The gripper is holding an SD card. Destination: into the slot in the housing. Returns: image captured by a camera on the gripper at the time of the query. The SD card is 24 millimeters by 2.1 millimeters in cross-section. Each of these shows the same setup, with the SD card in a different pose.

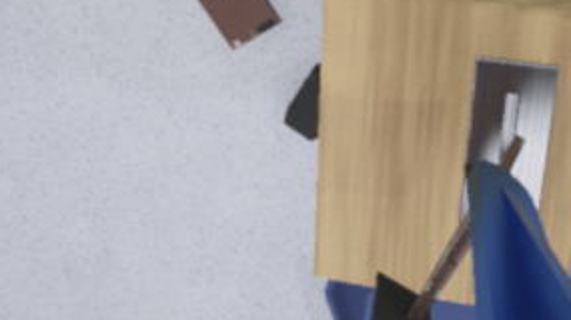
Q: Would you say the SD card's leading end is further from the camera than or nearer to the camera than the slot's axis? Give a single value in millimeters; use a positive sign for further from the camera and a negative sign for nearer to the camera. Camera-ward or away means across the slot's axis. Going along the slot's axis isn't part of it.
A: 2
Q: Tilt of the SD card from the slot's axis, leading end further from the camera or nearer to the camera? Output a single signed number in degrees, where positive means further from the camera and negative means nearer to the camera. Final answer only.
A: -0.6
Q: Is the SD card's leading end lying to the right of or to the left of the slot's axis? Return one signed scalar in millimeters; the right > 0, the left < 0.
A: -2
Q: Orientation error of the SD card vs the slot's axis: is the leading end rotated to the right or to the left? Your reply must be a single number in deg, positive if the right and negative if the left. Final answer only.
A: 11.2
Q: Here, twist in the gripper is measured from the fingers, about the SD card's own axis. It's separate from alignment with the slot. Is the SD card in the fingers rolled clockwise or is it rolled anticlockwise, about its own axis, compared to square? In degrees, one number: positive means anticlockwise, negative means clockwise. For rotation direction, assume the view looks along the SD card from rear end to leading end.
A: 7.0
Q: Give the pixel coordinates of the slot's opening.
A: (506, 149)
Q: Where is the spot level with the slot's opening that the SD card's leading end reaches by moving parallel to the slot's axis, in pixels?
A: (494, 156)

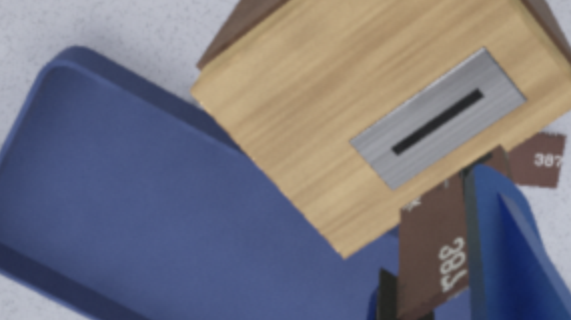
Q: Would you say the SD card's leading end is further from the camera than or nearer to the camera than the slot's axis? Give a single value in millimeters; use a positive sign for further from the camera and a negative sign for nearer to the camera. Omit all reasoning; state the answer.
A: 0
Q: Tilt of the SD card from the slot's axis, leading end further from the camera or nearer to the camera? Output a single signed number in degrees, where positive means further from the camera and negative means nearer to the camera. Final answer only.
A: 0.0
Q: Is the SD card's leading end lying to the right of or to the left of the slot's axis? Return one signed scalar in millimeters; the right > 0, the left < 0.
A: 2
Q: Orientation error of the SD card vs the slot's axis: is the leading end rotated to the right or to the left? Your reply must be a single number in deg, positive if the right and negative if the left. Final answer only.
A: 0.0
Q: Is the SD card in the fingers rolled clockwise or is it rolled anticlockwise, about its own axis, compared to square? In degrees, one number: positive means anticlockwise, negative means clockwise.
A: -18.3
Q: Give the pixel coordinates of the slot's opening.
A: (436, 122)
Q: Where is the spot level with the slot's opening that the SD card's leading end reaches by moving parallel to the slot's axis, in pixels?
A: (446, 121)

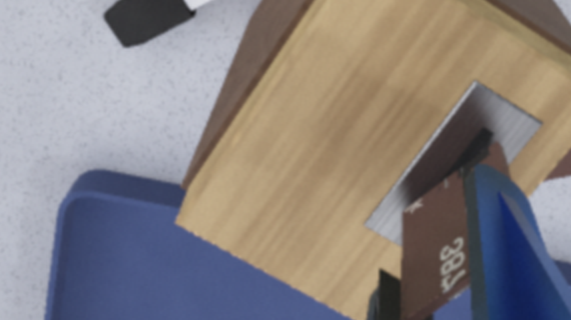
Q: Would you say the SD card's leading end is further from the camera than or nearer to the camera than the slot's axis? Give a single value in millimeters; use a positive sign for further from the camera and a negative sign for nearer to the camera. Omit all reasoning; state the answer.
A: 0
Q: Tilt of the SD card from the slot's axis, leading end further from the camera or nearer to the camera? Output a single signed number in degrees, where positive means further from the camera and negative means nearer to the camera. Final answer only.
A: 1.1
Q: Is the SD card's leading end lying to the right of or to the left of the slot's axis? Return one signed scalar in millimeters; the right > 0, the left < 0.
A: 0
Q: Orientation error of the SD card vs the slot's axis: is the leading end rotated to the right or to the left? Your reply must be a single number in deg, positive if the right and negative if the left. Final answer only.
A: 2.8
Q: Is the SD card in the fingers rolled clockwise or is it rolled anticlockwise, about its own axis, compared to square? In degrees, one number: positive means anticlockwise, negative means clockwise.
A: -14.3
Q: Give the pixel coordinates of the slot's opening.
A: (451, 176)
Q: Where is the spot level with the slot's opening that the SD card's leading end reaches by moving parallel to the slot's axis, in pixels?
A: (451, 176)

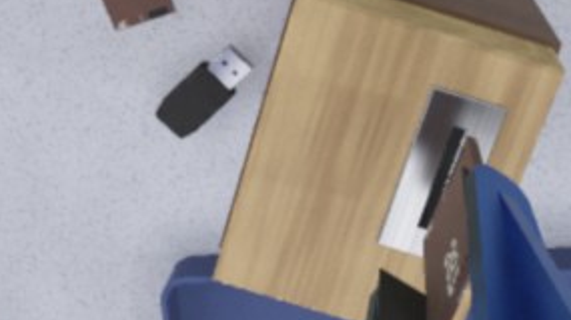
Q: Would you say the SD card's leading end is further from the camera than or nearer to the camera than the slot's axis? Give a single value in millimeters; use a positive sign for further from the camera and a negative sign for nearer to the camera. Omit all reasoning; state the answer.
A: -3
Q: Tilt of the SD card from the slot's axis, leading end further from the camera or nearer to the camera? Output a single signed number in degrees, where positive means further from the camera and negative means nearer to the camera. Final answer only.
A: 2.2
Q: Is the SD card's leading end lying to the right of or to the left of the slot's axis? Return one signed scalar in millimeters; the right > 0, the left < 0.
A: 1
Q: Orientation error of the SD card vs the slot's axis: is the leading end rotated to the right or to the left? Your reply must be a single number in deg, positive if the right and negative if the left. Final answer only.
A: -0.7
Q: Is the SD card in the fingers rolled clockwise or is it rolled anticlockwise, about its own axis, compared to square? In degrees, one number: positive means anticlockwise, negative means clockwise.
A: 14.1
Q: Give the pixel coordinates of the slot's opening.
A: (440, 179)
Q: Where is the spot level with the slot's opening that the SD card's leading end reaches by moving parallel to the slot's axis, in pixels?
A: (446, 165)

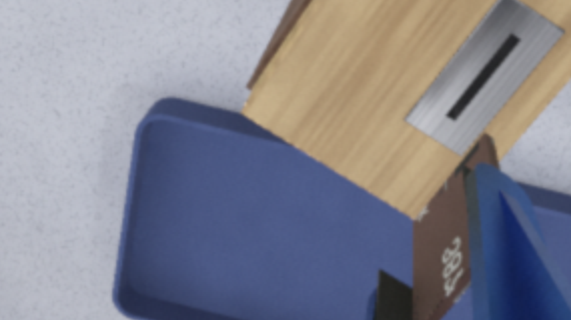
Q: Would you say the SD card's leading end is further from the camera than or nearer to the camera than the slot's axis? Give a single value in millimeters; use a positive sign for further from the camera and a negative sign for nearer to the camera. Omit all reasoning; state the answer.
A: 9
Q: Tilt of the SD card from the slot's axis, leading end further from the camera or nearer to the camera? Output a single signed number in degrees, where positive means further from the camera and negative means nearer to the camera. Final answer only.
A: 1.6
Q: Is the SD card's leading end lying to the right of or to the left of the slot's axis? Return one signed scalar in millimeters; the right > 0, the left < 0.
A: -8
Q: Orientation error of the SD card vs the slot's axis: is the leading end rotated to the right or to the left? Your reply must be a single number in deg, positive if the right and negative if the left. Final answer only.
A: -2.1
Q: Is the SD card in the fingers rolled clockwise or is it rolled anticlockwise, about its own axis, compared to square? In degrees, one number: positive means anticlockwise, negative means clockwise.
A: 0.0
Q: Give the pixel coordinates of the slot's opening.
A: (482, 78)
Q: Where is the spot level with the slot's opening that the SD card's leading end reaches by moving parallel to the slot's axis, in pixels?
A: (450, 114)

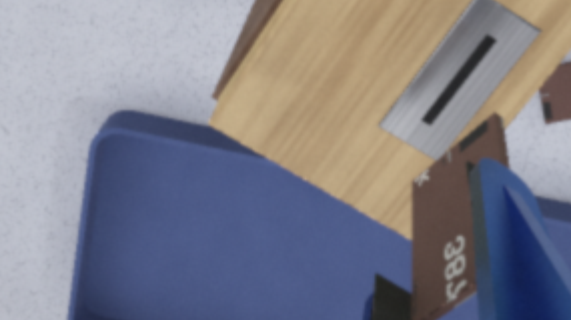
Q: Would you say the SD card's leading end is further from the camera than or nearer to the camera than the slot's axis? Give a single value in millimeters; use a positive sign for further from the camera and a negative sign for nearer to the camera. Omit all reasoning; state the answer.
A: 3
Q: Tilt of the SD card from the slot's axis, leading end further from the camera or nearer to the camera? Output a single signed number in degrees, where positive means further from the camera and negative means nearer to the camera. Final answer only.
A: -15.2
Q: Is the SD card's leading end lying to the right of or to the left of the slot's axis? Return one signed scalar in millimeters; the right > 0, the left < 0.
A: -3
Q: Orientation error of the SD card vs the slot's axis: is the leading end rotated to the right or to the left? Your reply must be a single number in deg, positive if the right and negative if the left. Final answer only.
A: 5.1
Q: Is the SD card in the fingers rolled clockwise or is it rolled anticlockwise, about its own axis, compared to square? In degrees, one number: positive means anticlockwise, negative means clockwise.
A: -3.1
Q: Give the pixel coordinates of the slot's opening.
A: (458, 80)
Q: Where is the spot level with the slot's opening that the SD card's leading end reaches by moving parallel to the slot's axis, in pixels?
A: (446, 96)

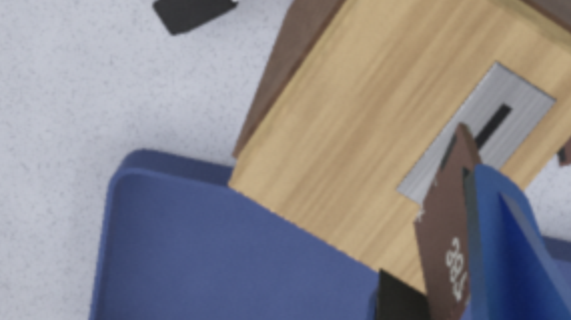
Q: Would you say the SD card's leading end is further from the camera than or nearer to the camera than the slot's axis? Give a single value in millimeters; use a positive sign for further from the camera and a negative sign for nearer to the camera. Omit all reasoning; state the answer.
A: -7
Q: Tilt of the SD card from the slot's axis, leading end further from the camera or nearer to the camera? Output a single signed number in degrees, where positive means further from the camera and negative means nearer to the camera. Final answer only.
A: -3.5
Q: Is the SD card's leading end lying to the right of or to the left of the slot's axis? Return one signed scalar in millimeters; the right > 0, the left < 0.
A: -8
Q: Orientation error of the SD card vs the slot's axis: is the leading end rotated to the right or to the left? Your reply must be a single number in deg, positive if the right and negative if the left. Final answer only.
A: -4.6
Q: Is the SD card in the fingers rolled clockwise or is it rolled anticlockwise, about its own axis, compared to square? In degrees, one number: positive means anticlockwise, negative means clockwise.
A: 13.6
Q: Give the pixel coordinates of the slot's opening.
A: (474, 147)
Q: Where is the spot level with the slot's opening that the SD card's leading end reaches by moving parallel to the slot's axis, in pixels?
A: (434, 126)

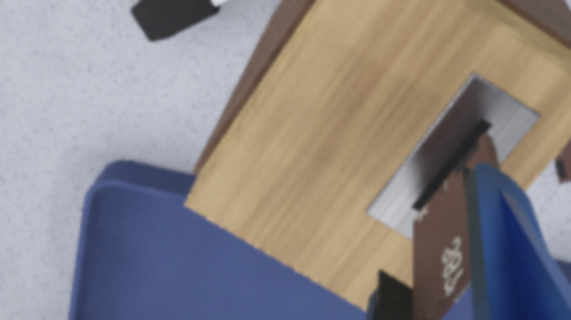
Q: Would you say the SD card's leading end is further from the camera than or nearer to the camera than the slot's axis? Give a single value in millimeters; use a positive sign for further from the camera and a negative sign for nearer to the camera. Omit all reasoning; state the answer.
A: 0
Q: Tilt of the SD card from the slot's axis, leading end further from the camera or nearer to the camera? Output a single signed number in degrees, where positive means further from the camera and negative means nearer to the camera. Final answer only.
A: 0.0
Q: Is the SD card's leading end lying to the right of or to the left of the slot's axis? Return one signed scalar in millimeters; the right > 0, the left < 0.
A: 0
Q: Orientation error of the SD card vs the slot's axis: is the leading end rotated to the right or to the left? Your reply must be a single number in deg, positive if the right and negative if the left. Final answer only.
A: 0.0
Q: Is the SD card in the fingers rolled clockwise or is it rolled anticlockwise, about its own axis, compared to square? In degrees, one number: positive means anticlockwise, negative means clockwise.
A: 0.0
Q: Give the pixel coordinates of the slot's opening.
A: (450, 166)
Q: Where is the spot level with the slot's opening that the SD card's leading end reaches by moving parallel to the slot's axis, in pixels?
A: (450, 166)
